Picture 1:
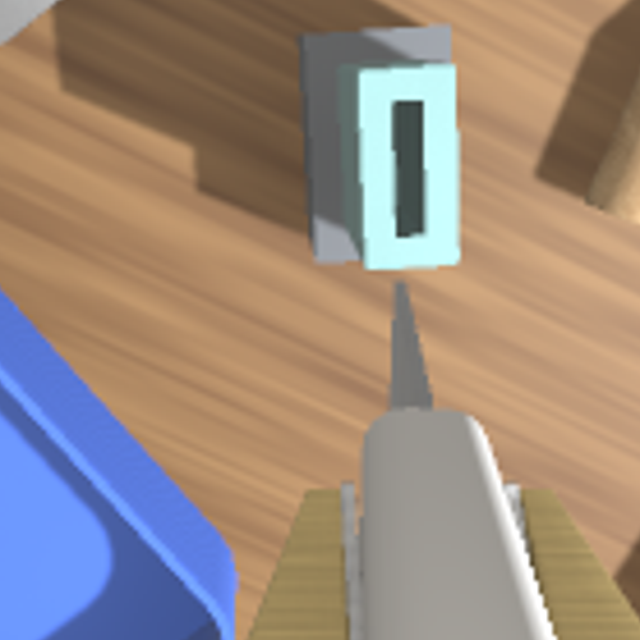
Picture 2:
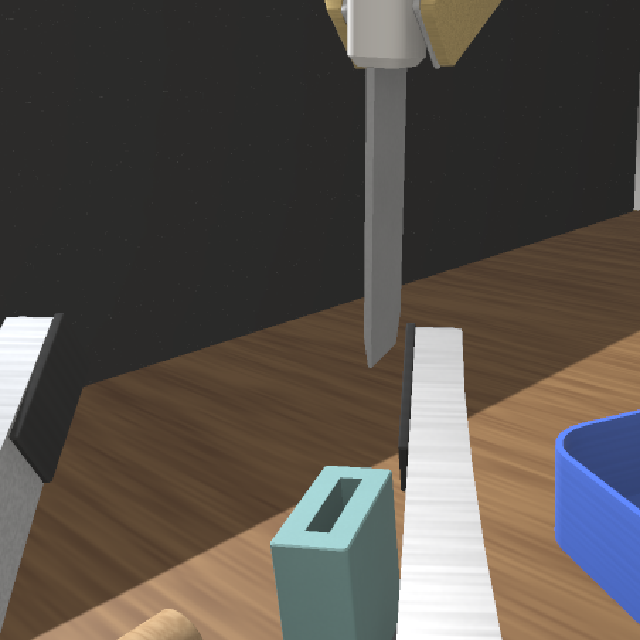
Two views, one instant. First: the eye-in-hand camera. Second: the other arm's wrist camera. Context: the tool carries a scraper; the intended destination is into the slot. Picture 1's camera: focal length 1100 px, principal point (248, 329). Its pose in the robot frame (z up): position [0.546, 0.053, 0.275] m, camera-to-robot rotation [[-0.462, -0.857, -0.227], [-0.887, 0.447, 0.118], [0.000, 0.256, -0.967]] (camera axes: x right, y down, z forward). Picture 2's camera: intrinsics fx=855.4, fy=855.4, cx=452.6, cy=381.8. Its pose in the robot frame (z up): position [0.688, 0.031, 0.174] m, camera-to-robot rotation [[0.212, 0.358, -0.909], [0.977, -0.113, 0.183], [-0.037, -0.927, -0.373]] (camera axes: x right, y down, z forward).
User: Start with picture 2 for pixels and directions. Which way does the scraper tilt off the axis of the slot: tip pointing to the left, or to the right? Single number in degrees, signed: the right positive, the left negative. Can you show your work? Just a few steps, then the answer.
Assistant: Tip at (382, 355)
50 mm back along its center line: (386, 140)
If it were straight, that would be at (366, 140)
The difference has a component of 19.0 px to the right
At about 4.6 px/mm, that's 19.0 / 4.6 = 4.1 mm
Its rear end leans asin(4.1 / 50) = 5° that way, so its tip points to the left
=> -5

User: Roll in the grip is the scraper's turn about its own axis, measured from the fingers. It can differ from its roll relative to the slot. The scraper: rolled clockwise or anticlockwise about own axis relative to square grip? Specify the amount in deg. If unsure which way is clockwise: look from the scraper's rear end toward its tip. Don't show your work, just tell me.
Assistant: 0 degrees

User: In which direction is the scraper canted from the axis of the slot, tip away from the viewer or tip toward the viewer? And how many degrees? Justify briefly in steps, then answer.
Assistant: If it were straight, the scraper would be seen about 70° from end-on
It's seen about 69° from end-on
Its rear end leans 70 - 69 = 1° toward the viewer, so its tip points away from the viewer
=> Away, 1 degree

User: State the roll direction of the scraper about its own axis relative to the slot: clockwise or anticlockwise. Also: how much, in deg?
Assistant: Clockwise, 4 degrees

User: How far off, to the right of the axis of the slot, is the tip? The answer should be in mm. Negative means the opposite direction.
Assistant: 13.9

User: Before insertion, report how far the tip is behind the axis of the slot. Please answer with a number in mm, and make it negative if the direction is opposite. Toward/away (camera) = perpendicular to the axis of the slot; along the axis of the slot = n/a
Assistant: 19.0
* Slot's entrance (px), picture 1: (408, 169)
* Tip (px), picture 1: (395, 332)
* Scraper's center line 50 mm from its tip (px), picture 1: (412, 444)
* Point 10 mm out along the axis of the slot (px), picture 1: (417, 176)
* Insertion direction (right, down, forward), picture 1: [0.00, -0.26, 0.97]
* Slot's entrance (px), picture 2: (335, 503)
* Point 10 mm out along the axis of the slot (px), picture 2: (331, 464)
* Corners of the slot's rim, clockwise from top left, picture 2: (340, 477), (362, 478), (329, 532), (304, 530)
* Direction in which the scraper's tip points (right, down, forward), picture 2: [-0.05, 0.92, 0.39]
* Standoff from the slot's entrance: 28.3 mm
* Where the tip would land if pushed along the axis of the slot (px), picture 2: (390, 460)
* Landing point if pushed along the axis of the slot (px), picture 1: (375, 292)
